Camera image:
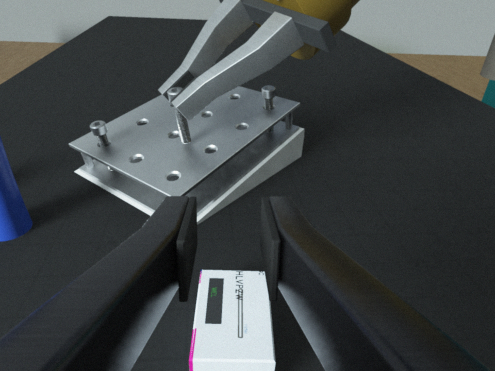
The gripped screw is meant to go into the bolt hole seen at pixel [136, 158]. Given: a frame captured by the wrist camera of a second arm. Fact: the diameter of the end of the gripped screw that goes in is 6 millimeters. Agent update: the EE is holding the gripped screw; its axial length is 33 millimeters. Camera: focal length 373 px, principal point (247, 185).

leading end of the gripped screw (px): (186, 141)
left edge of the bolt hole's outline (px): (129, 159)
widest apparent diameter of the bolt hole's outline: 13 px
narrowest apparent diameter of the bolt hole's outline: 7 px
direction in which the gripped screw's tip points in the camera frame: [0.08, 0.77, 0.63]
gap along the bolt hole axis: 1.9 mm
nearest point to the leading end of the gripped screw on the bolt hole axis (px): (135, 156)

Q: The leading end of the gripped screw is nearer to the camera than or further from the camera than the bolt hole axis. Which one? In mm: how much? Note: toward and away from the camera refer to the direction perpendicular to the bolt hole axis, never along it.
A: 4.0 mm further

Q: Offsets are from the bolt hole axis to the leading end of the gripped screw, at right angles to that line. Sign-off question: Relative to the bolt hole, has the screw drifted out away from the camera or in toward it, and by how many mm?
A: Out away from the camera, 4.0 mm
